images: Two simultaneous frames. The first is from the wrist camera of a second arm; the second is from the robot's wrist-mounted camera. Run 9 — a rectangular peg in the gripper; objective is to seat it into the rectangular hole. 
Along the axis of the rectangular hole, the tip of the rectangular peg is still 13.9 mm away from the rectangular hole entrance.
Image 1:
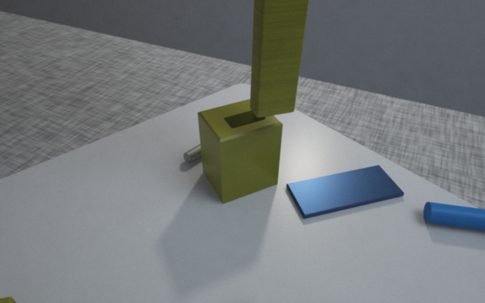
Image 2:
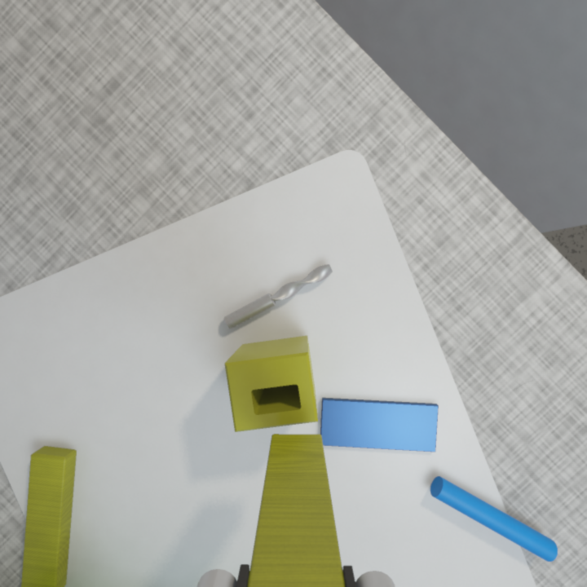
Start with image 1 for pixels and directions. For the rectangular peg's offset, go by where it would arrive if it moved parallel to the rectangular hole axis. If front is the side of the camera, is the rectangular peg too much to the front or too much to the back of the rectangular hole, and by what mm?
Too much to the front, 12.1 mm.

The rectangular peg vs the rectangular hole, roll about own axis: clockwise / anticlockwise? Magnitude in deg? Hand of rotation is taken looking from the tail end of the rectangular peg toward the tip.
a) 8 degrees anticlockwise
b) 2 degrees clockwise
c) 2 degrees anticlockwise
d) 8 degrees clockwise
d

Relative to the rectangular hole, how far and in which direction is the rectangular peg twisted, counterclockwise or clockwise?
It's twisted 8° clockwise.

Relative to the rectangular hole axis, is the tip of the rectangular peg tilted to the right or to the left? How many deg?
1 degree left

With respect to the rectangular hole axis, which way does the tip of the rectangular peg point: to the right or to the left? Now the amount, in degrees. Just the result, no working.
1 degree left

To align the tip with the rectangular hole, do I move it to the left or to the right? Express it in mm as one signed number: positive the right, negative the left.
-16.3

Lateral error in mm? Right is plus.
16.3 mm

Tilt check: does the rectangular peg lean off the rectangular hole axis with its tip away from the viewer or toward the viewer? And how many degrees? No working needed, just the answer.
1 degree toward

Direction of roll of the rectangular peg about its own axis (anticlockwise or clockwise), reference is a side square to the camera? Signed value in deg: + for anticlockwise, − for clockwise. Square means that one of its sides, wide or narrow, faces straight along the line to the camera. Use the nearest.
25
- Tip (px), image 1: (271, 110)
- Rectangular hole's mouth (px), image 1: (244, 118)
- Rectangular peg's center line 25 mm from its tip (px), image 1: (275, 70)
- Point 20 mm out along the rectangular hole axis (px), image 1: (244, 90)
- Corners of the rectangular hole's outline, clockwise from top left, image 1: (223, 118), (256, 109), (266, 118), (231, 128)
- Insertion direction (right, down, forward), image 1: [0.00, 0.78, 0.62]
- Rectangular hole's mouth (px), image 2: (276, 399)
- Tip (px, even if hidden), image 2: (296, 445)
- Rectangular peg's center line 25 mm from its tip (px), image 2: (296, 475)
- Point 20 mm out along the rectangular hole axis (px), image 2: (272, 414)
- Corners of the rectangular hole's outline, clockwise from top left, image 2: (250, 389), (297, 383), (301, 409), (254, 415)
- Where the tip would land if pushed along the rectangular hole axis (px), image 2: (297, 433)
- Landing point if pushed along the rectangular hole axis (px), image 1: (270, 130)

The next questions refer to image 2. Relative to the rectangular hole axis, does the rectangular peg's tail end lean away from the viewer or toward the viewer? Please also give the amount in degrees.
0 degrees

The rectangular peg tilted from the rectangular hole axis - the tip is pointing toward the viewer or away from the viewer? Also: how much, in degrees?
0 degrees
